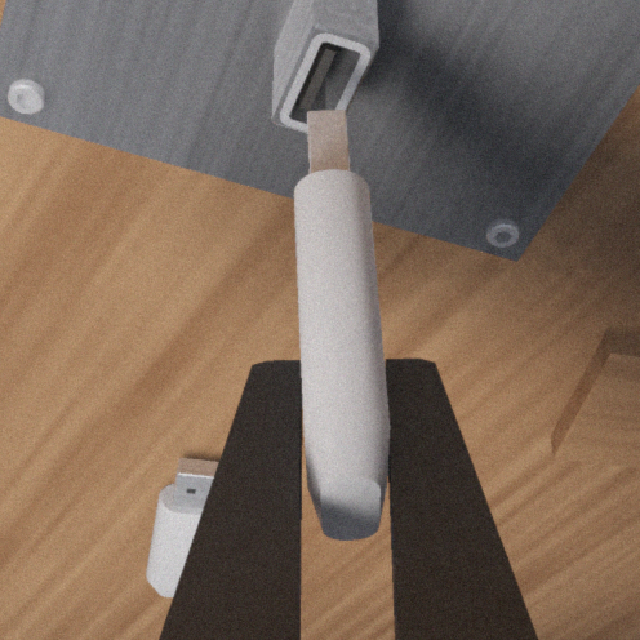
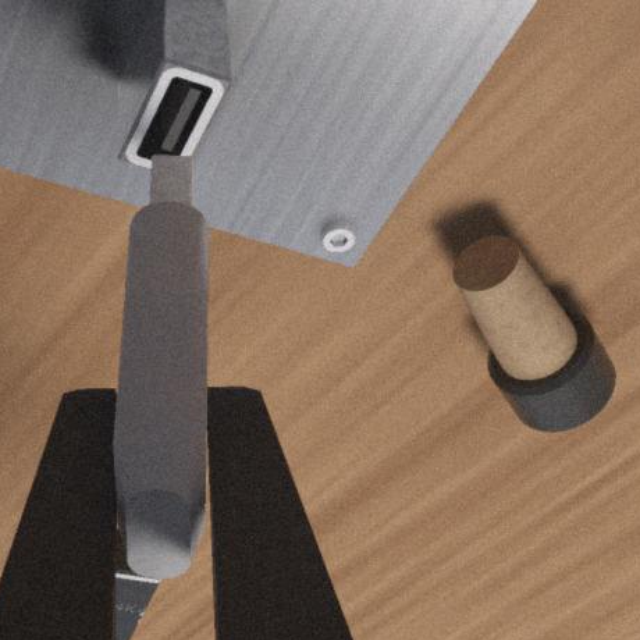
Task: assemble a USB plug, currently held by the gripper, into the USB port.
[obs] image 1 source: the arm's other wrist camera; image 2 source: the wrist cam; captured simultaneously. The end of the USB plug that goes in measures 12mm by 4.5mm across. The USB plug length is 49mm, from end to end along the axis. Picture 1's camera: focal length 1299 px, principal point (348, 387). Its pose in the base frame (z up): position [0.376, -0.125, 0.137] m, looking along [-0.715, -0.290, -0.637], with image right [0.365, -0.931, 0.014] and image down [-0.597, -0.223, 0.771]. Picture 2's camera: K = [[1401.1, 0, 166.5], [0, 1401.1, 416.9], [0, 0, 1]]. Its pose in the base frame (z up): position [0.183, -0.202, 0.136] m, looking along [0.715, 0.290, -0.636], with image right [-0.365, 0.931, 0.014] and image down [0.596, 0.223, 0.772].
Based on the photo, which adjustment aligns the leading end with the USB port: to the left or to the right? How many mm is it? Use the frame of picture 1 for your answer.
Left, 0.3 mm

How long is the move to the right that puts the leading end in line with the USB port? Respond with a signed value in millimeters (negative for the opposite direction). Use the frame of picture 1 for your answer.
-0.3

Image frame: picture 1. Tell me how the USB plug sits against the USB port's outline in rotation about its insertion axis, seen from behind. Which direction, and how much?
Counterclockwise, 22 degrees

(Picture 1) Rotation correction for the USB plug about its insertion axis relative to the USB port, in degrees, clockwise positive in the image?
+22

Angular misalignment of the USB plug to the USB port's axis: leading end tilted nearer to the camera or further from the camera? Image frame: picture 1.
Nearer

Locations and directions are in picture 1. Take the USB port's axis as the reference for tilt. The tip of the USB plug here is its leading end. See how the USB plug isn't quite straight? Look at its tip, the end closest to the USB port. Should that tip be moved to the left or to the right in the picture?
Right

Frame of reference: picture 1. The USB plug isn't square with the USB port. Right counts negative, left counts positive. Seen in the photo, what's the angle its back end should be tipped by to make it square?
2°

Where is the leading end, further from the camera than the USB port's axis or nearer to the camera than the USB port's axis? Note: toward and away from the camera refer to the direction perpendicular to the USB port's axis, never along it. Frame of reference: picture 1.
Nearer
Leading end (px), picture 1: (327, 146)
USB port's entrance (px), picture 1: (324, 86)
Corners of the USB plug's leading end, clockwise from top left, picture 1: (306, 109), (345, 108), (346, 181), (309, 182)
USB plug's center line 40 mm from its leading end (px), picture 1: (345, 428)
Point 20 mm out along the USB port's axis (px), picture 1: (324, 194)
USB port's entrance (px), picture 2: (173, 122)
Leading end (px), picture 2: (172, 198)
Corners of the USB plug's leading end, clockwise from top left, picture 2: (151, 153), (192, 154), (192, 240), (153, 239)
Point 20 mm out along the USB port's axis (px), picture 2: (176, 238)
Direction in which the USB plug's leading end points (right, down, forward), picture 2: [0.03, -0.72, 0.70]
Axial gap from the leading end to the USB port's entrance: 12.5 mm
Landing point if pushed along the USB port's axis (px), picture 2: (170, 127)
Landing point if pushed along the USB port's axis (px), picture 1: (326, 81)

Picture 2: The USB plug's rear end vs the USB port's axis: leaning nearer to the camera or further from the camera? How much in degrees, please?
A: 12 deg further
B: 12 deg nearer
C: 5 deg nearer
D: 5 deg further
C
